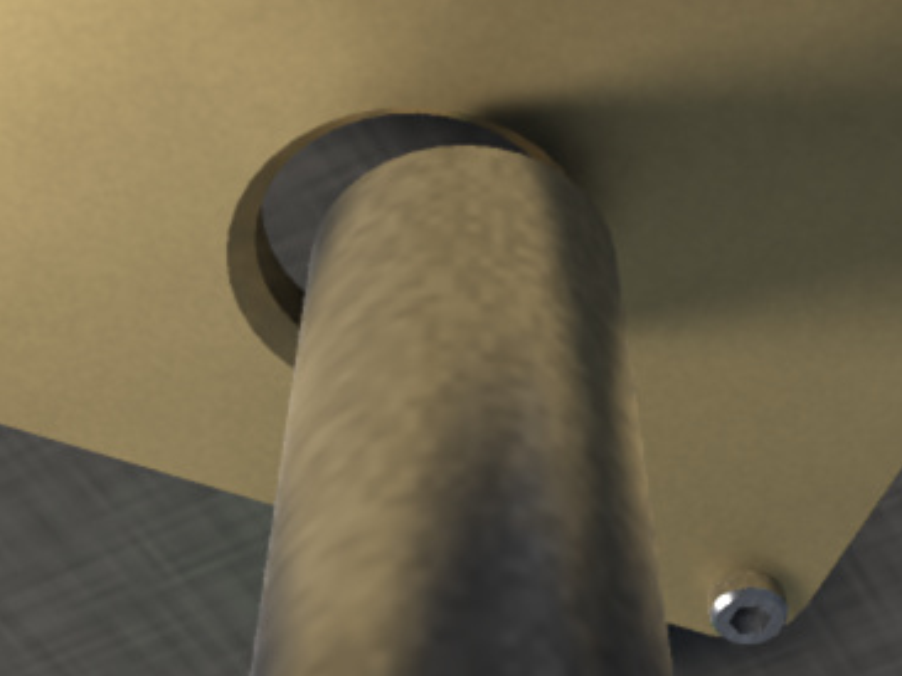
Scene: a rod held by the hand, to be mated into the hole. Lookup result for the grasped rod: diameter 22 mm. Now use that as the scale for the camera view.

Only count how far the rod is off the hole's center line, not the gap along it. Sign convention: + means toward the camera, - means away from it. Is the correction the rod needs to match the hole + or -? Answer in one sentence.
The correction is -.
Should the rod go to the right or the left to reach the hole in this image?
The left
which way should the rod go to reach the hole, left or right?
left
